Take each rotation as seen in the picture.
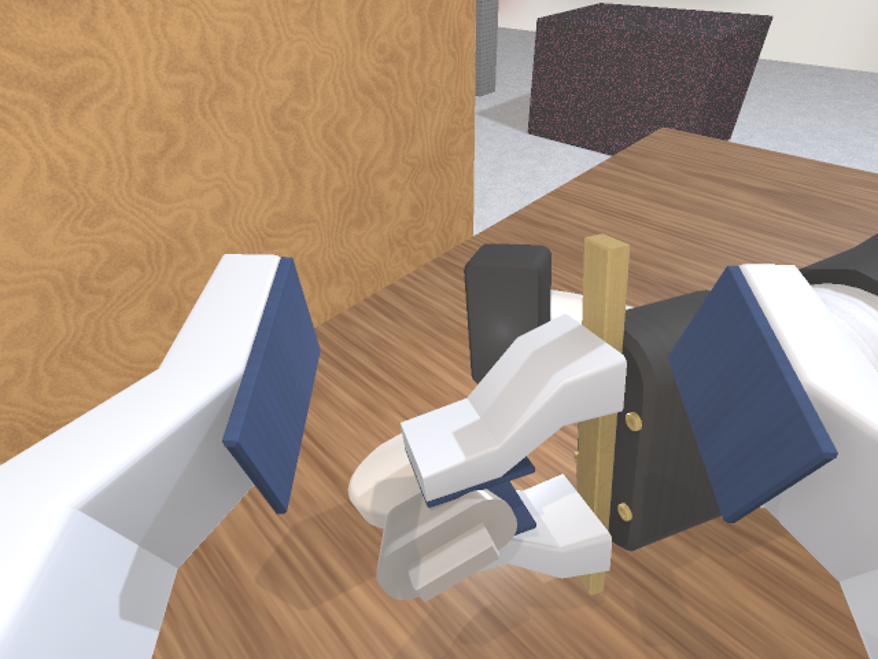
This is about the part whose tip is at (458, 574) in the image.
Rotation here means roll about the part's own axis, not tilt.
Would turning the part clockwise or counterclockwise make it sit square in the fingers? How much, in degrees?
clockwise, 16 degrees
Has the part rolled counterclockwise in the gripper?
yes
